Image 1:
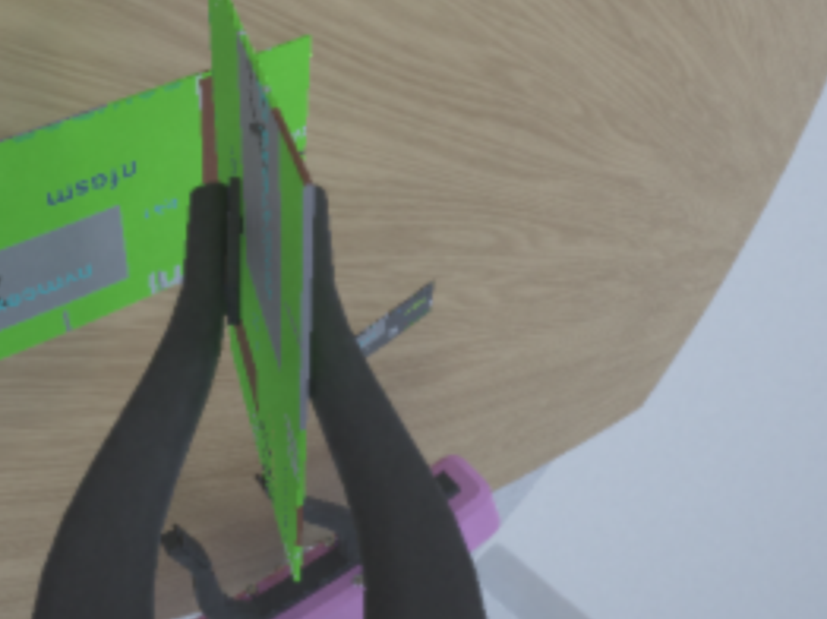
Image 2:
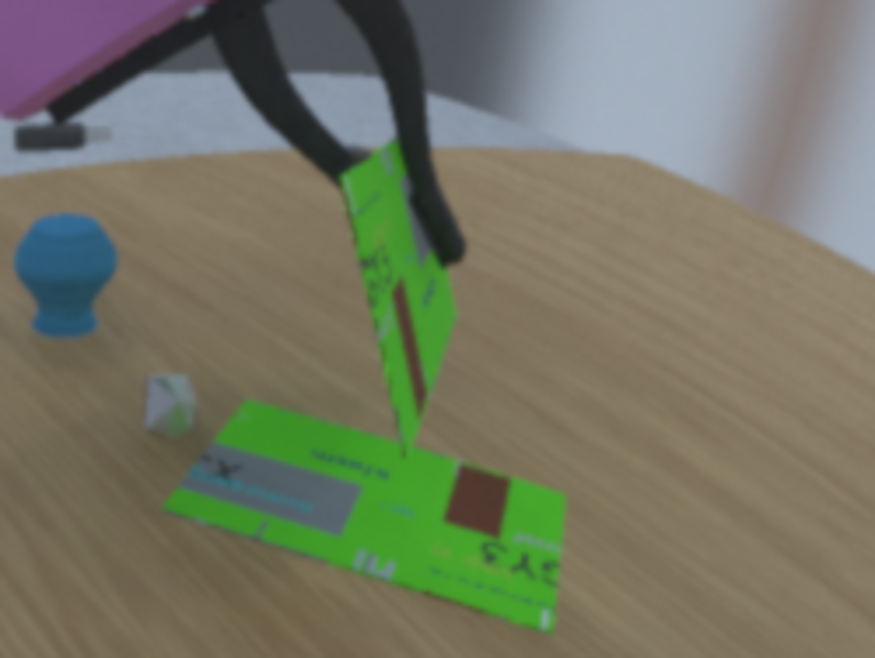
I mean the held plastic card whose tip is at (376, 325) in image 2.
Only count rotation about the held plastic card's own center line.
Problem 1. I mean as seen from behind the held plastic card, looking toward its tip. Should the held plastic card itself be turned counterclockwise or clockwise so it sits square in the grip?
clockwise
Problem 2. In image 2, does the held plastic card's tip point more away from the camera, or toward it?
toward
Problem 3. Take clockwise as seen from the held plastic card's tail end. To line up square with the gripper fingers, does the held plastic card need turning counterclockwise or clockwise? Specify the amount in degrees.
clockwise, 12°
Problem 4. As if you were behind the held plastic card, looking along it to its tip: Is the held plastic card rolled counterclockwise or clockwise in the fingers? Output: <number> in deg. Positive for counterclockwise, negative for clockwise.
12
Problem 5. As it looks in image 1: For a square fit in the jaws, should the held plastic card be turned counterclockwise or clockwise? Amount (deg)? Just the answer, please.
clockwise, 12°
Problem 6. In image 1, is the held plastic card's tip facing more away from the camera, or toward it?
away
